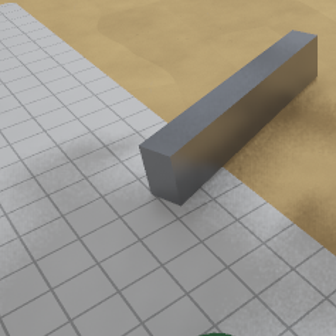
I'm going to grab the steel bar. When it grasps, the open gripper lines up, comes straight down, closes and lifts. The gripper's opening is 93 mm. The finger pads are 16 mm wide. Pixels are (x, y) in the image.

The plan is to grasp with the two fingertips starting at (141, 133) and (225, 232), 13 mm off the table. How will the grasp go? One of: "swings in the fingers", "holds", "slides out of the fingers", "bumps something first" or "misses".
swings in the fingers
